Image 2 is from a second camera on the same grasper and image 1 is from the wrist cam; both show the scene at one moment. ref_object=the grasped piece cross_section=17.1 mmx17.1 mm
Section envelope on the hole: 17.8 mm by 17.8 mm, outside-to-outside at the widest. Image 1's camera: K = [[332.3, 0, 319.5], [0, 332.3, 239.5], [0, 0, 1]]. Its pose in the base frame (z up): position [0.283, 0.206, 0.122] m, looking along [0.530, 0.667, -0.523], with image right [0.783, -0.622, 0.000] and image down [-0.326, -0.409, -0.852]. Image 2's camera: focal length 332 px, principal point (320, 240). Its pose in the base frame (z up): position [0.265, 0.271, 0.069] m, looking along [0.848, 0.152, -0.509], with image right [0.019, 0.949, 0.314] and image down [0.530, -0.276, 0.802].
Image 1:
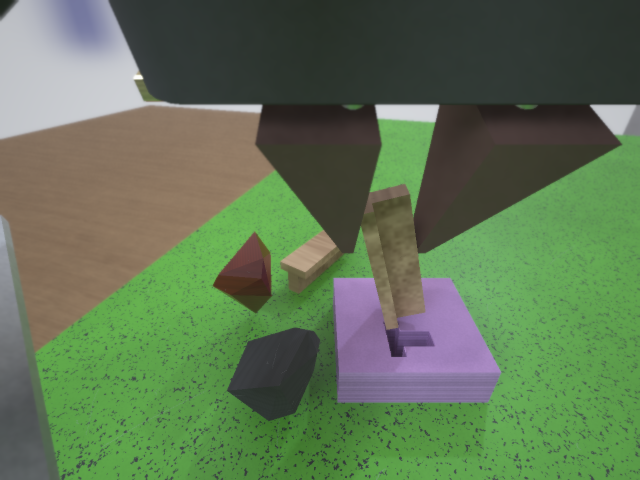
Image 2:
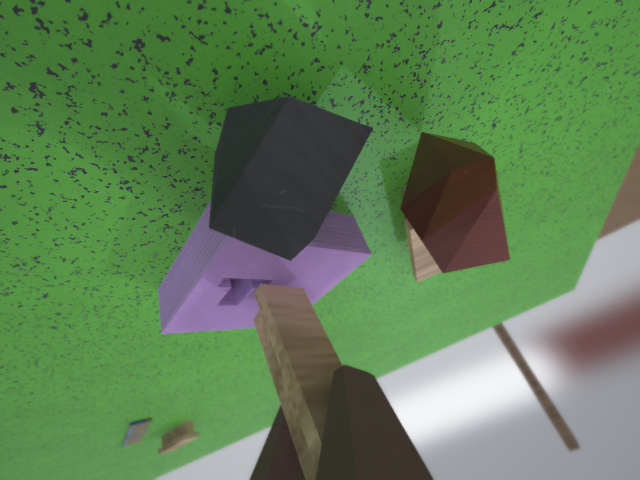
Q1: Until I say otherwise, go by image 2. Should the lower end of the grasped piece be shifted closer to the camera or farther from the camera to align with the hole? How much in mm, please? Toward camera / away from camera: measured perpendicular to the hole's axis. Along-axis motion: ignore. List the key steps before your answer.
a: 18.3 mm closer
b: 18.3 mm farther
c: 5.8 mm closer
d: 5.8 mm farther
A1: Image 2: tip at (272, 303), hole at (238, 293)
Image 1: tip at (403, 309), hole at (409, 338)
Let g be the gap along the axis, d the offset away from image 2's camera, and s the offset to the right in image 2
s ≈ 10.1 mm
In image 2 it looks 6.3 mm out along the axis: 0.9 g + 0.44 d - 0.02 s = 6.3
In image 1 it looks -4.9 mm across the axis (right is positive): 0.58 d - 0.82 s = -4.9
Solving: g = 4.4 mm, d = 5.8 mm
Final answer: c
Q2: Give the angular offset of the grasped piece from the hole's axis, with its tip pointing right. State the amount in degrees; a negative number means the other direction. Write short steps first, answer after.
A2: Tip at (272, 303)
30 mm back along its center line: (302, 380)
If it were straight, that would be at (295, 392)
The difference has a component of 7.9 px right
At about 3.43 px/mm, that's 7.9 / 3.43 = 2.3 mm
Its rear end leans asin(2.3 / 30) = 4° that way, so its tip points left
Final answer: -4
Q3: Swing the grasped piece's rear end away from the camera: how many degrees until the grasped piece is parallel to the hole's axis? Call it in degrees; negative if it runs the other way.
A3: 16
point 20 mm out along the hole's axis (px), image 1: (417, 300)
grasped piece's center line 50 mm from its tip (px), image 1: (384, 213)
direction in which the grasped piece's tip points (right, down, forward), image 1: [0.27, 0.77, 0.58]
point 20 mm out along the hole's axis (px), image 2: (251, 351)
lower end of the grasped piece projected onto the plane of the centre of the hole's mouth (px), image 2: (269, 292)
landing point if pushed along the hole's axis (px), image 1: (401, 317)
